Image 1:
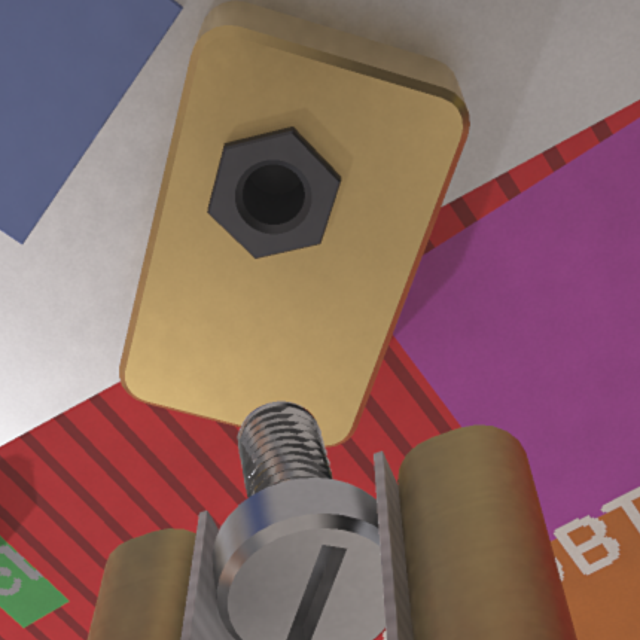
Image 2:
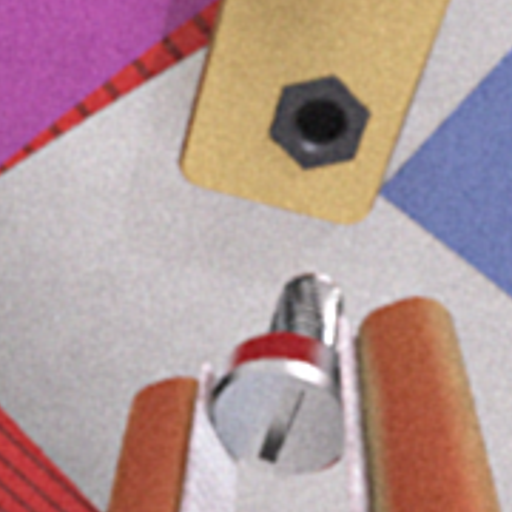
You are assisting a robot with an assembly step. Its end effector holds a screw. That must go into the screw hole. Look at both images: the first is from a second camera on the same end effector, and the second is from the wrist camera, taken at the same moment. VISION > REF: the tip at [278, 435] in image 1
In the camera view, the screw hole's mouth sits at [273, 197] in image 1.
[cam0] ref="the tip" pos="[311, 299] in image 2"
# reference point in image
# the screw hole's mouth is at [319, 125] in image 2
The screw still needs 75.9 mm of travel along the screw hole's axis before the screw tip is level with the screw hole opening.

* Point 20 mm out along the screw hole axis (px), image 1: [269, 243]
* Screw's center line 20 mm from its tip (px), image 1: [300, 536]
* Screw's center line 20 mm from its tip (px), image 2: [292, 377]
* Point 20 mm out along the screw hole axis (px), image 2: [322, 159]
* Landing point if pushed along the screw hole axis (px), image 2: [305, 122]
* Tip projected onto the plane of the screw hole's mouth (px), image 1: [291, 201]
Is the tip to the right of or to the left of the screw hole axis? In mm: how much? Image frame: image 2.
Left, 3.1 mm
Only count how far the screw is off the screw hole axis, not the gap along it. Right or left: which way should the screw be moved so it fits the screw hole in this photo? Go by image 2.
right
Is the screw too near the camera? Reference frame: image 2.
Yes
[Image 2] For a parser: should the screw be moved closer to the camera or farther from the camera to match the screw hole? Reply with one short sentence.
It should be moved farther from the camera.
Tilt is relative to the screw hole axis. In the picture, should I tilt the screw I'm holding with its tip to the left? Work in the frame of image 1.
No
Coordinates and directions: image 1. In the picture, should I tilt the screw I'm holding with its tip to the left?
No
